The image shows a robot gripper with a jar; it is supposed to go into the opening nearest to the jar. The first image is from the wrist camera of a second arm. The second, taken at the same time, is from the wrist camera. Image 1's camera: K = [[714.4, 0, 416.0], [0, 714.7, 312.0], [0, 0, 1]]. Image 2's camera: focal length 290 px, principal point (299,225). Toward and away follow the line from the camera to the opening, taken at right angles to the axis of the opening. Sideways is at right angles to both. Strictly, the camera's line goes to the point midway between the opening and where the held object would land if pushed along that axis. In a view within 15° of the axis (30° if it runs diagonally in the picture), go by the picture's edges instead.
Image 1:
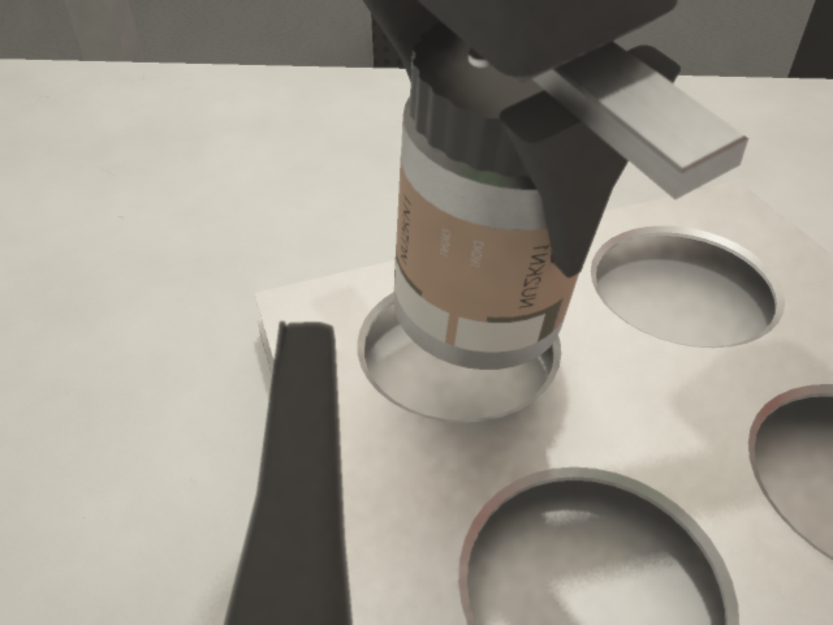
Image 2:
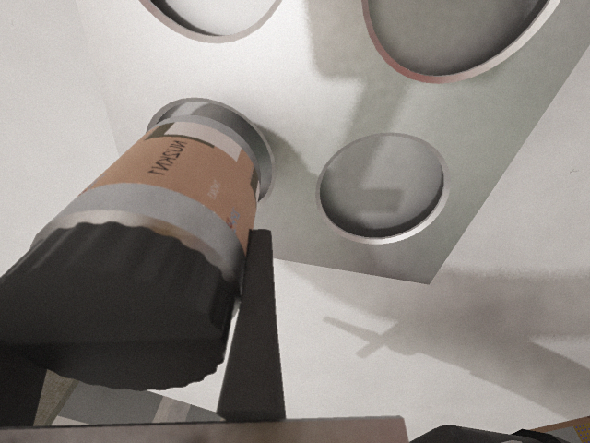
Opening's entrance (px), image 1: (458,341)
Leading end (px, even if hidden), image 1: (477,306)
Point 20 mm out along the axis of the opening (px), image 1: (460,291)
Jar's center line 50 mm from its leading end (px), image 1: (504,162)
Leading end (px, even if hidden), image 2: (202,173)
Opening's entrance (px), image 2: (211,166)
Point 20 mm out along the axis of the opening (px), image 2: (194,189)
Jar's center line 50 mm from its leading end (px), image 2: (158,258)
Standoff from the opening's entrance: 14.1 mm
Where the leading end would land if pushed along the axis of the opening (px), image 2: (213,157)
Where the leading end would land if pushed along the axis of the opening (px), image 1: (475,341)
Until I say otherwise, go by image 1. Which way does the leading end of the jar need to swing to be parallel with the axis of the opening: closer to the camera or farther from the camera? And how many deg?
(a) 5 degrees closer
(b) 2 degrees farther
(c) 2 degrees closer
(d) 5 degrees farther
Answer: a
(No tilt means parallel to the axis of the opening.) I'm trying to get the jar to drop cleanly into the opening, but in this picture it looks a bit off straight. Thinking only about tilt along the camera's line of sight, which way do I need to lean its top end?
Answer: Away from the camera
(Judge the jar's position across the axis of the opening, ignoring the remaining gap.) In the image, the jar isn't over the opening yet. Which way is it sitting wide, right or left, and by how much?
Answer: Right, 5.0 mm
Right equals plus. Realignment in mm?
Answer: -5.0 mm
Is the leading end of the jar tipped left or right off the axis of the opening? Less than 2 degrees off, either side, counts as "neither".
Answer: Left
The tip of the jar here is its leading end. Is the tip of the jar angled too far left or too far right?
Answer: Too far left
